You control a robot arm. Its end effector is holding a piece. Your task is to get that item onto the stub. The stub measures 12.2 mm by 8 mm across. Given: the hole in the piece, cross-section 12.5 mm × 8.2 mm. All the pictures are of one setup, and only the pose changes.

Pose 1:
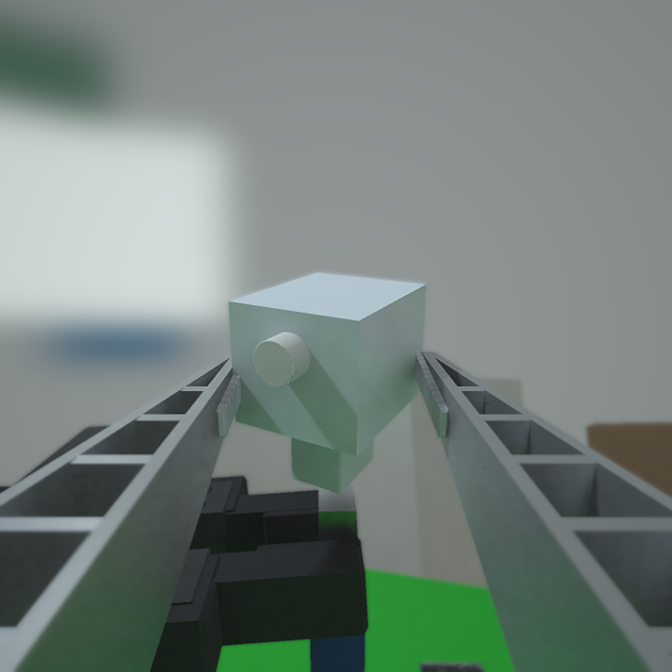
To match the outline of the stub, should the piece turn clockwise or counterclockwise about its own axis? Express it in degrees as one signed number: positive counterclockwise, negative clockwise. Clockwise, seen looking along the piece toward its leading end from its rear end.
31

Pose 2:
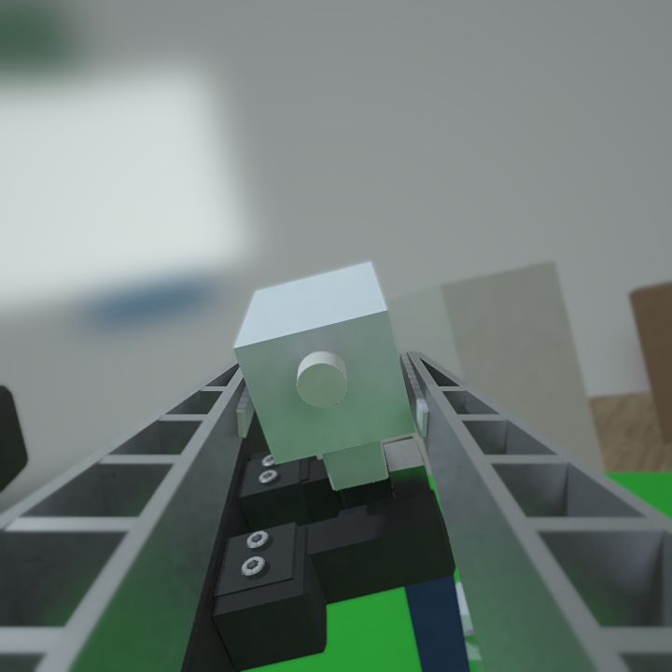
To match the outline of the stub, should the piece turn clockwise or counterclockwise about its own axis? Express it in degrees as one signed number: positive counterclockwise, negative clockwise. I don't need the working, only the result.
1

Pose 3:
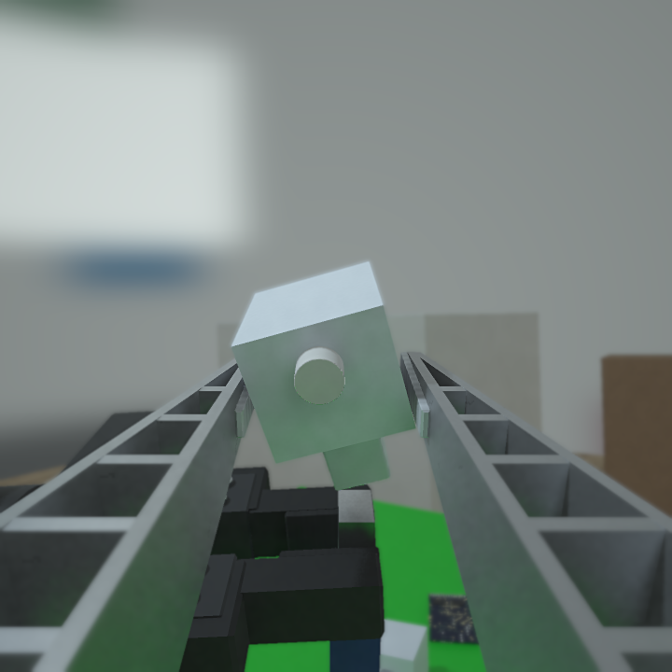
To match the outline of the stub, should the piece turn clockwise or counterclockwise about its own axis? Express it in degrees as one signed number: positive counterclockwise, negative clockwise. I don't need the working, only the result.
0
